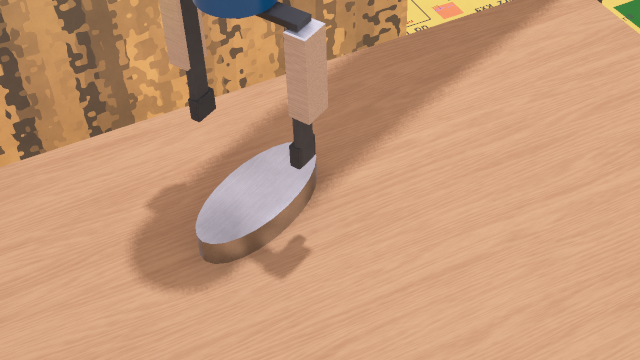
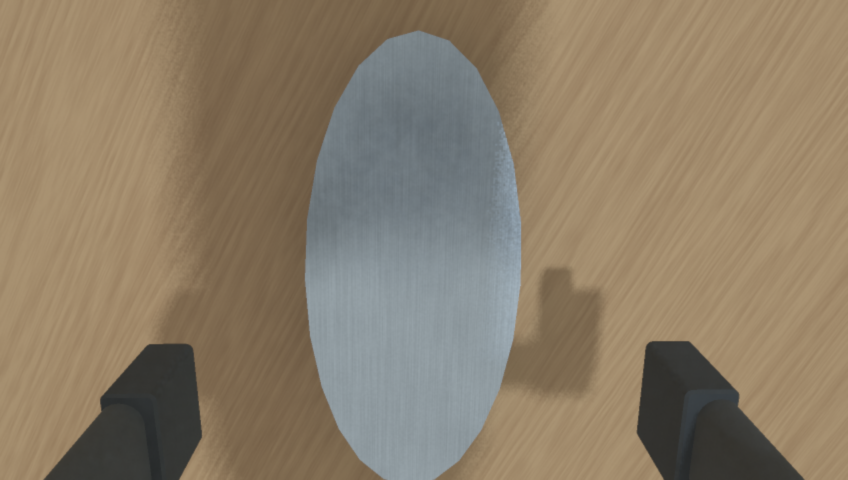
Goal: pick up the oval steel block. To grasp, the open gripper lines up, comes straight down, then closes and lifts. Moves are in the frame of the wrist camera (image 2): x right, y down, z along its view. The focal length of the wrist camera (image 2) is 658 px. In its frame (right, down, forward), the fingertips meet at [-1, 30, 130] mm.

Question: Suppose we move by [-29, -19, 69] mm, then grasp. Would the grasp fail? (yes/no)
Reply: yes

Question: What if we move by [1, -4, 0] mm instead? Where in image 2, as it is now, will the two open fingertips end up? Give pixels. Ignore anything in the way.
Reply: [202, 374] and [643, 371]

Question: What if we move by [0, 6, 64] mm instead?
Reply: [274, 361] and [570, 359]

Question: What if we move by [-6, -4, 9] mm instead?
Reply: [184, 364] and [597, 362]
